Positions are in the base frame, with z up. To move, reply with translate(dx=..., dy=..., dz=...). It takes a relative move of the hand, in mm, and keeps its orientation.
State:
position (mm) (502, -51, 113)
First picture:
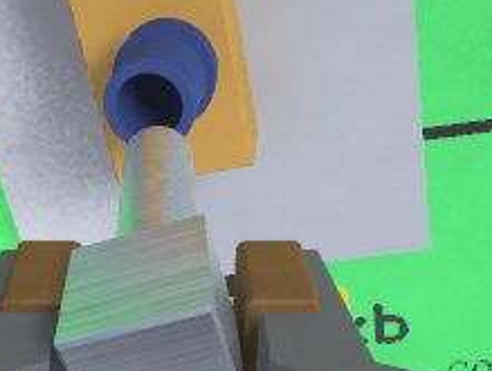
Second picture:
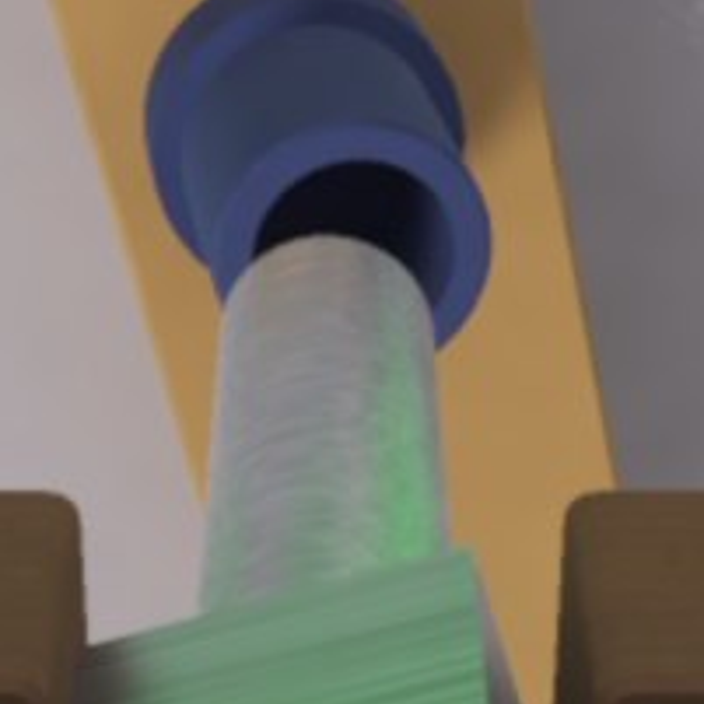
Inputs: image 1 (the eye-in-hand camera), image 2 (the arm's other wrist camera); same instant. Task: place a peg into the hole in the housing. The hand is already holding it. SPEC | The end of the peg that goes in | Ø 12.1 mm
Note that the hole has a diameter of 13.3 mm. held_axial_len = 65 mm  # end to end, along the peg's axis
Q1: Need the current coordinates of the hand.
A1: (502, -51, 113)
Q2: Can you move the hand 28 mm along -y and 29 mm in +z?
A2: translate(dx=0, dy=-28, dz=29)
